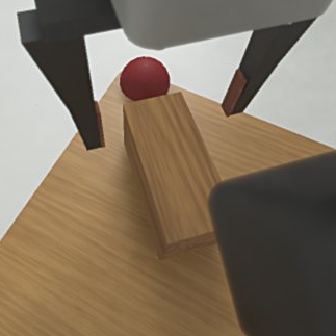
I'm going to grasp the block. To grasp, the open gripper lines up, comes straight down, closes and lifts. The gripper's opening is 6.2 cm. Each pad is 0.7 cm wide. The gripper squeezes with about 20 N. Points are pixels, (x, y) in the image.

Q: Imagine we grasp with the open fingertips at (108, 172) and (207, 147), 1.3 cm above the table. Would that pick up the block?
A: Yes
